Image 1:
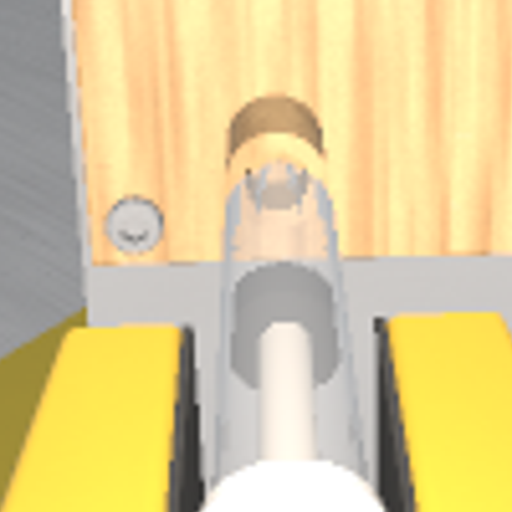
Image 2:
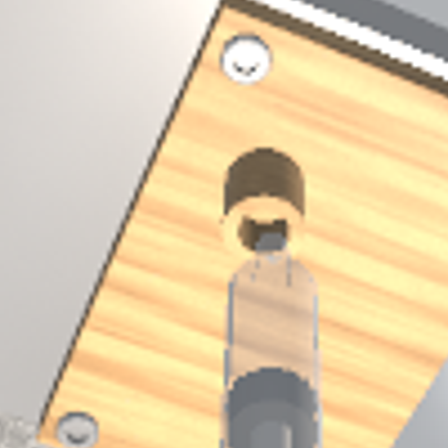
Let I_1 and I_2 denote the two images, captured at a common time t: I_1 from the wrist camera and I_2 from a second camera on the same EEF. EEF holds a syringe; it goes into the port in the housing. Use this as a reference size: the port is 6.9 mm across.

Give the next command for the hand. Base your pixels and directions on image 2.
Shift the syringe 1.2 mm left. Then guide it straight in.
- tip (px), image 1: [277, 176]
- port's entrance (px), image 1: [276, 181]
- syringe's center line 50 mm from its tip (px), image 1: [287, 403]
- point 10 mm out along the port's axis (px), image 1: [278, 215]
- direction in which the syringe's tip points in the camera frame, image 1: [0.02, -0.49, 0.87]
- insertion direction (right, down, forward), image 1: [0.02, -0.49, 0.87]
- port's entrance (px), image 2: [263, 232]
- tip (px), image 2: [272, 244]
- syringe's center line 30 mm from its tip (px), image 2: [272, 382]
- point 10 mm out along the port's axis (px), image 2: [263, 272]
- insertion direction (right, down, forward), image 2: [0.02, -0.66, 0.75]
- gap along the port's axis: 2.0 mm
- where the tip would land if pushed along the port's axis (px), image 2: [272, 236]
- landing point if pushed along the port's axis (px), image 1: [277, 169]
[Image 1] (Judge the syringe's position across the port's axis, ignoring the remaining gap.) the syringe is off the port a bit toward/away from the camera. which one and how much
toward, 1.3 mm
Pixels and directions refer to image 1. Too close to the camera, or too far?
Too close.
